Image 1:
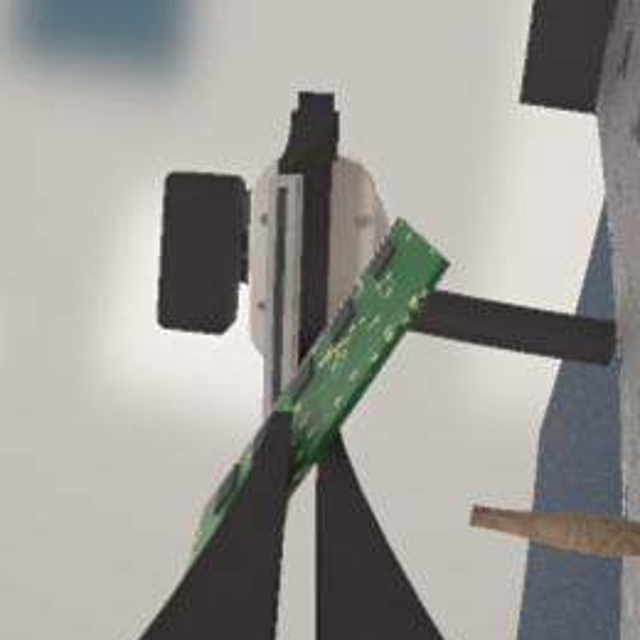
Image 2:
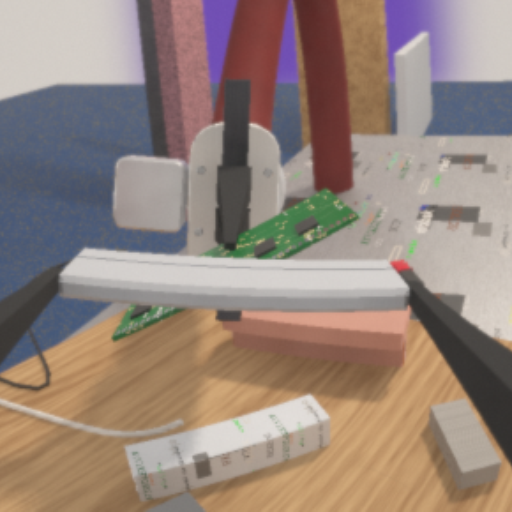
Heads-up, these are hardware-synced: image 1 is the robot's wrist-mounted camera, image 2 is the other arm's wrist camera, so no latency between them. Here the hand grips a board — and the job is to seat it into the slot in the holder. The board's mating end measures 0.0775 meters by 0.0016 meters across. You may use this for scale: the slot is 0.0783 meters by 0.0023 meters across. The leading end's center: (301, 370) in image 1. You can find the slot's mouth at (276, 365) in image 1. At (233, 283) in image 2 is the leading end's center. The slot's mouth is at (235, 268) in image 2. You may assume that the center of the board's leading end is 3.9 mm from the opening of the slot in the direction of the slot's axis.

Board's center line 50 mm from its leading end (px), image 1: (296, 461)
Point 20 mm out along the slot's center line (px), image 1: (266, 393)
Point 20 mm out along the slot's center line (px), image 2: (235, 247)
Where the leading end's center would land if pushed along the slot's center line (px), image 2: (232, 288)
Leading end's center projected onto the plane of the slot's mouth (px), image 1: (303, 365)

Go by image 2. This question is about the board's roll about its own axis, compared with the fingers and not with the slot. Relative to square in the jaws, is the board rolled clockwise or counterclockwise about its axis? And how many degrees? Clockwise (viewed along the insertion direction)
Clockwise, 30°

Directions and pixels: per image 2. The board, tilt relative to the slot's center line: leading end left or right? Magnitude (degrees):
0°

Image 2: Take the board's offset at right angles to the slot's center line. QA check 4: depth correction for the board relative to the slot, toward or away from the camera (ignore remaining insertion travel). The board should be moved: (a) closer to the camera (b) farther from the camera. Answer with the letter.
a

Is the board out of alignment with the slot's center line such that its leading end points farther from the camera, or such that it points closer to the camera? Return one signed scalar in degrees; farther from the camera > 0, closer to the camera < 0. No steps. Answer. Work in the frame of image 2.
-3

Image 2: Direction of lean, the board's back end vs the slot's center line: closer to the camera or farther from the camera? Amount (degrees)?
Farther, 3°

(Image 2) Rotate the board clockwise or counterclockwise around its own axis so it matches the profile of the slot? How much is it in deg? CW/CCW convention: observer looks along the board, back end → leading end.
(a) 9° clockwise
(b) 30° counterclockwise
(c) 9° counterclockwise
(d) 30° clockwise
b
